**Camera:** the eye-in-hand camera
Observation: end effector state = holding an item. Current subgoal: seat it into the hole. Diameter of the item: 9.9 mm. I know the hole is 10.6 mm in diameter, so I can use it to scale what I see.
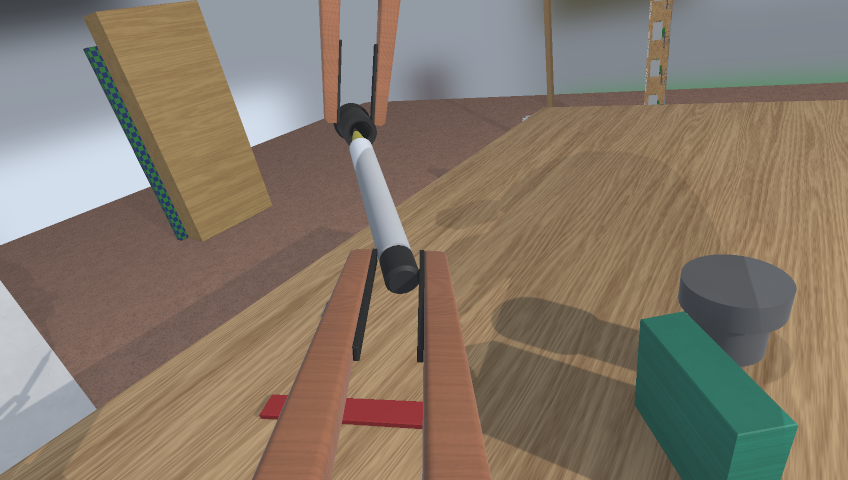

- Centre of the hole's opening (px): (360, 133)
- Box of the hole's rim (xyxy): [350, 122, 370, 143]
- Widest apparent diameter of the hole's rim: 21 px
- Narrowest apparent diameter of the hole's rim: 20 px
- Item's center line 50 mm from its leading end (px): (369, 176)
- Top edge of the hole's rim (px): (359, 122)
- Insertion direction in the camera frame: [-0.33, -0.47, 0.82]
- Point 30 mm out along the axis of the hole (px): (374, 150)
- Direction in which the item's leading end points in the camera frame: [-0.24, -0.56, 0.79]
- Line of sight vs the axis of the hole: 19 degrees
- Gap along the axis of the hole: 15.5 mm
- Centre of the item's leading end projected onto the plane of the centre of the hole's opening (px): (348, 121)

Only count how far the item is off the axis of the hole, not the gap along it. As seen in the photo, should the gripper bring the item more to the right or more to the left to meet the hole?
It should bring it more to the right.

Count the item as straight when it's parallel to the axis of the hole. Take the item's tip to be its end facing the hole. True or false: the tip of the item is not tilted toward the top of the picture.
False

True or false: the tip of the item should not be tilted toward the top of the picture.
True

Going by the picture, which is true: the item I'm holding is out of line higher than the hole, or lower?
higher
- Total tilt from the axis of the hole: 7 degrees
